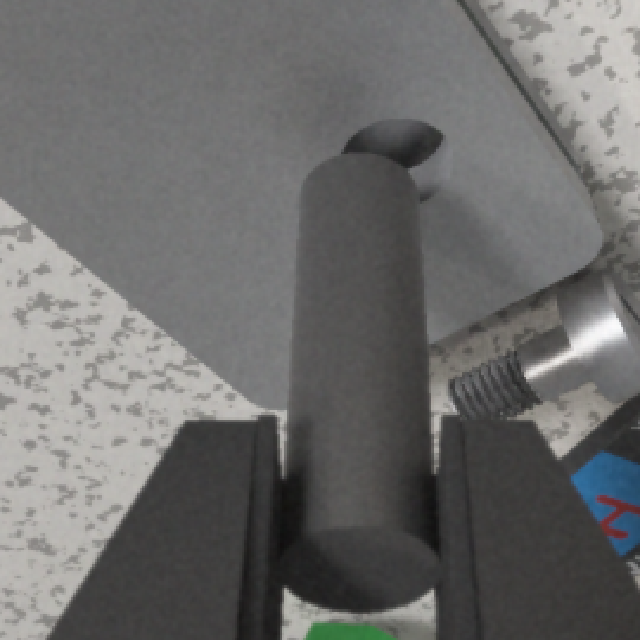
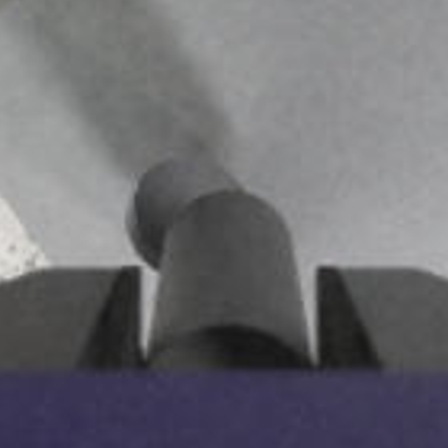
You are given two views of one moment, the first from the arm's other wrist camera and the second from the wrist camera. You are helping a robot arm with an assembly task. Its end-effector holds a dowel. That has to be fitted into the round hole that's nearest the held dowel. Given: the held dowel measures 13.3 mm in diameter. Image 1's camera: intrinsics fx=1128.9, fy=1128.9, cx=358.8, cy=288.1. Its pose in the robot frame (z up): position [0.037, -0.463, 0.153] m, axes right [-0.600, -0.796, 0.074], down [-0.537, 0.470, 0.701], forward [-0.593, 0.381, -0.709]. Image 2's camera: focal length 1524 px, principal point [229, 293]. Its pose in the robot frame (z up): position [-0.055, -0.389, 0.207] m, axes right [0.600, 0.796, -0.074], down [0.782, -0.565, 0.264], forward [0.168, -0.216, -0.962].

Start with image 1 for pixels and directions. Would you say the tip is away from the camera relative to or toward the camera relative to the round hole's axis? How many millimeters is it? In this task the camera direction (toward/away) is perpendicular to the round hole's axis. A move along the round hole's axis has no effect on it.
toward, 2.3 mm

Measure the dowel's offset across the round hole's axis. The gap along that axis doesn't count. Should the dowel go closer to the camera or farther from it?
Farther

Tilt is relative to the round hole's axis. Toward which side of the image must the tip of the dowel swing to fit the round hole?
Left

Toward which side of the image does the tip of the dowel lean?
Right

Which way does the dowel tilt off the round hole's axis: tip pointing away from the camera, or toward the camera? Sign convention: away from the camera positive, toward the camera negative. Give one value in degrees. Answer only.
1
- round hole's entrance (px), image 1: [396, 165]
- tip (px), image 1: [359, 200]
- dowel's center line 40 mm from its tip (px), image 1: [359, 502]
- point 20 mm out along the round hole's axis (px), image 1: [414, 284]
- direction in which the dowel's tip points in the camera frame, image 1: [0.00, -0.70, 0.71]
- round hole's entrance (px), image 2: [188, 219]
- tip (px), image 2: [228, 254]
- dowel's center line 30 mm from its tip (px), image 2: [228, 342]
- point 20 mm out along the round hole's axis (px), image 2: [167, 266]
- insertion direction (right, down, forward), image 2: [0.07, -0.26, 0.96]
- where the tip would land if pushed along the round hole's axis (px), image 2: [234, 236]
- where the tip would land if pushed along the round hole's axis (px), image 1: [354, 155]

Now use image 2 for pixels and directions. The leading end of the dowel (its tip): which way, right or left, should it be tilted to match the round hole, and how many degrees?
Right, 4°

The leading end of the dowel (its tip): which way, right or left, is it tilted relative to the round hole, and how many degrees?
Left, 4°
